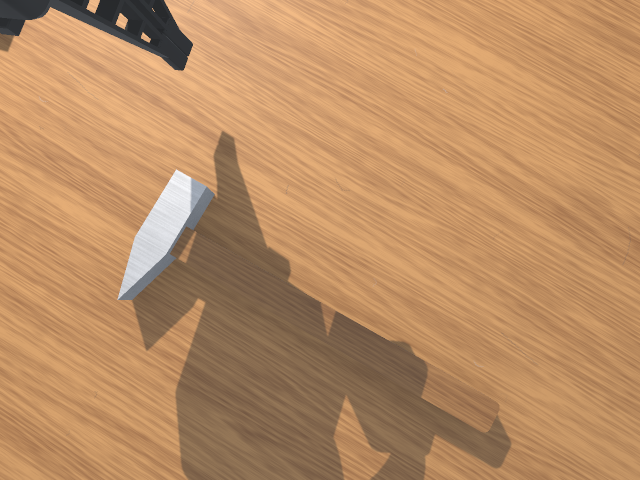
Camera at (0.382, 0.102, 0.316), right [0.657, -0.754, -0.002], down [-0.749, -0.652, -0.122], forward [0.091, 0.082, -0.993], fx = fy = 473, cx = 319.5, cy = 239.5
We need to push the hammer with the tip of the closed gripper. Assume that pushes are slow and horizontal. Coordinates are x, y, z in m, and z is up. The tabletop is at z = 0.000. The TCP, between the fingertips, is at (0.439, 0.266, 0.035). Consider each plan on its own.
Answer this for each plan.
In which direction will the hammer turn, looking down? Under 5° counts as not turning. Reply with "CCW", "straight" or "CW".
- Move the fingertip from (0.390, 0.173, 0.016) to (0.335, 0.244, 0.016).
CCW
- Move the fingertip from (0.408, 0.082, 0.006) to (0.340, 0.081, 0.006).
CW
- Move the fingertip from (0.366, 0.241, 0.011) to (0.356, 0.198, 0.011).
straight
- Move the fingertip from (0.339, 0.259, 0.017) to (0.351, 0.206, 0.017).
straight
